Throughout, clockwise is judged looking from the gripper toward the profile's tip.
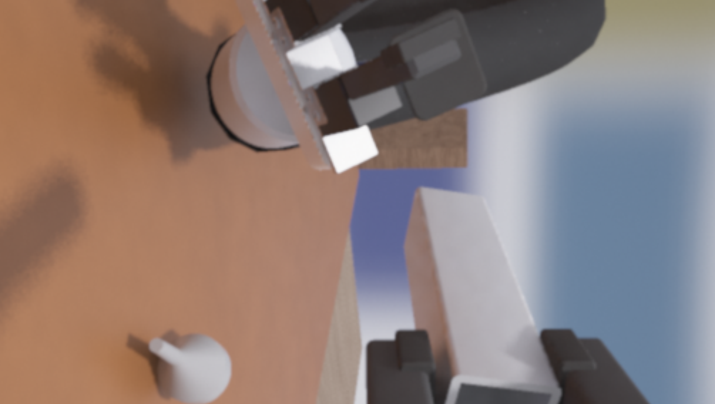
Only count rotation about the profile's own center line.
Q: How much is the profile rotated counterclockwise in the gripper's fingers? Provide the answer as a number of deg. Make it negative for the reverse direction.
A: -9
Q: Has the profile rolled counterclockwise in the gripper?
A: No
